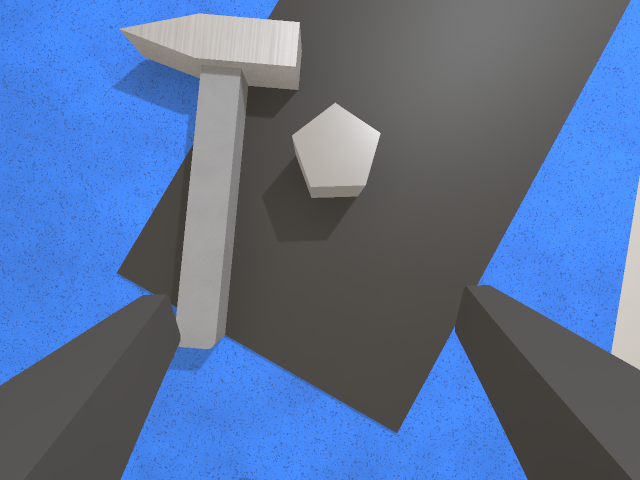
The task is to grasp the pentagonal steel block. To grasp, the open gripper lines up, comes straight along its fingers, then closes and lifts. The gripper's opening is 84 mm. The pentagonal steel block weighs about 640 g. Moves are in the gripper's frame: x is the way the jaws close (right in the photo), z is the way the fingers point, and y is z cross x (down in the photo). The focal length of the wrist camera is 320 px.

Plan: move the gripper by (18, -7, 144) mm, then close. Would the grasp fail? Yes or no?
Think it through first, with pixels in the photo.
Open fingertips: (279, 164) and (401, 161)
Their height above the table: 22 mm
Way in: clear.
The fingers overlap it by 25 mm from their tips.
Width at the pads: 51 mm
Once gripped, the pads press on it about 20° from head-on.
Weight: about 640 g
Center of mass: (334, 157)
The pads can hold that.
Answer: No
